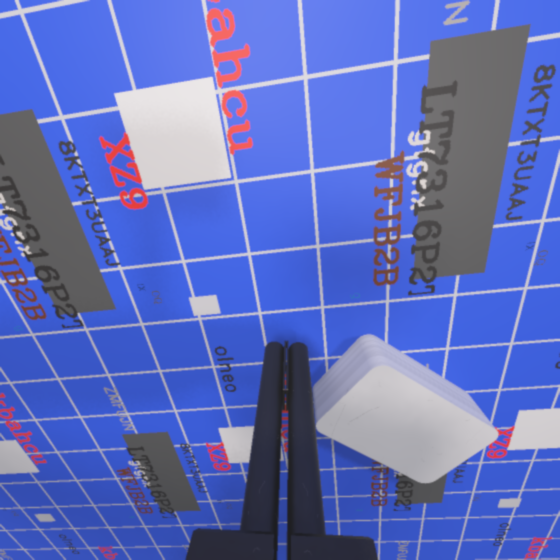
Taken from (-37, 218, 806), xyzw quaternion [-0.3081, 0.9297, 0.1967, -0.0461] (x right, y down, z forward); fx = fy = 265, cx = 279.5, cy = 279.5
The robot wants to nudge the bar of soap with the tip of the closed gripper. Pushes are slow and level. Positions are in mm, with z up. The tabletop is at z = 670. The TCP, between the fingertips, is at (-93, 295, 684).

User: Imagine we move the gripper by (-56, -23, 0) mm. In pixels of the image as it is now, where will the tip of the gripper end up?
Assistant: (388, 372)

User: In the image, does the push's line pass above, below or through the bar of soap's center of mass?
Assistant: Above it

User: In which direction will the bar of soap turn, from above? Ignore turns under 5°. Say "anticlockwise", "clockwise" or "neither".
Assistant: clockwise

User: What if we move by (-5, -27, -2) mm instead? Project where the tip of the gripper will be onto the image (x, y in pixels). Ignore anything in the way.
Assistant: (323, 319)
